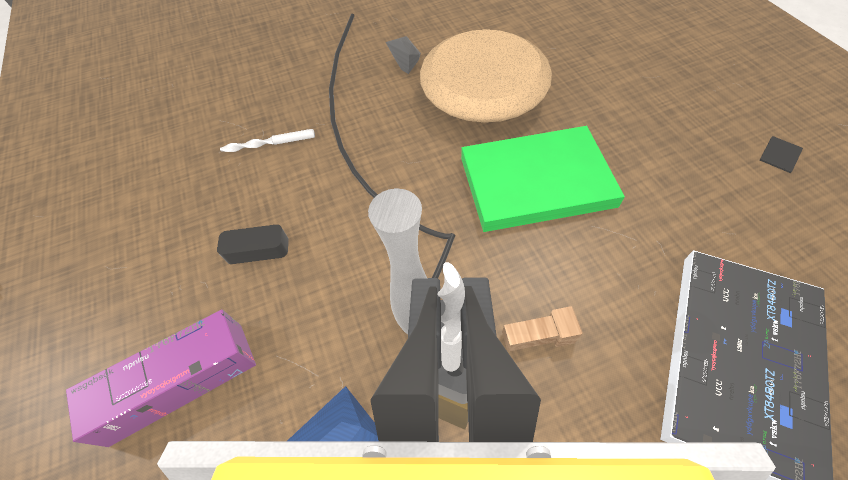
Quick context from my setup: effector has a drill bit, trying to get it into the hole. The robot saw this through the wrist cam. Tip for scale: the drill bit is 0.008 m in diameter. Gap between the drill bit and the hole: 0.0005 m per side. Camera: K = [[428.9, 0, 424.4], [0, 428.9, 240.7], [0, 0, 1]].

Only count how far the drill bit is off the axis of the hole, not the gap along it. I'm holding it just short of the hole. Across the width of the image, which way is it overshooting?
To the left.
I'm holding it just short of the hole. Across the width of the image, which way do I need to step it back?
To the right.
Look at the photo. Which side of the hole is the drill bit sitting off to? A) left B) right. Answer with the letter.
A
